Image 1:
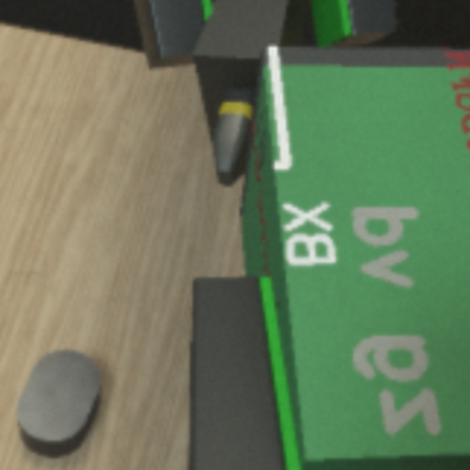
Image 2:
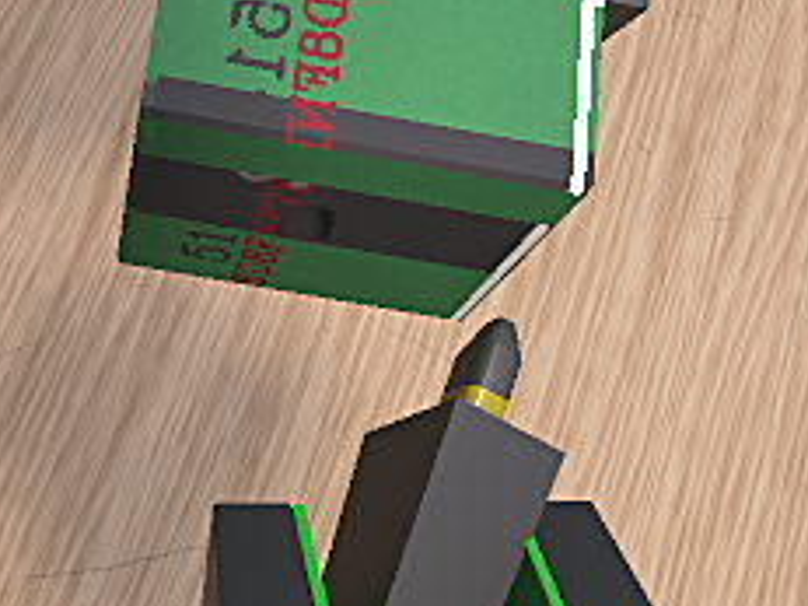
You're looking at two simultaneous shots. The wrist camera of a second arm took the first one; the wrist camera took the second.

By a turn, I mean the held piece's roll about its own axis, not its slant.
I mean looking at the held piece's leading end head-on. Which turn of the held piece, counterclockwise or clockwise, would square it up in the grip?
clockwise

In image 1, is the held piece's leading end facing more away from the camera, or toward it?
toward
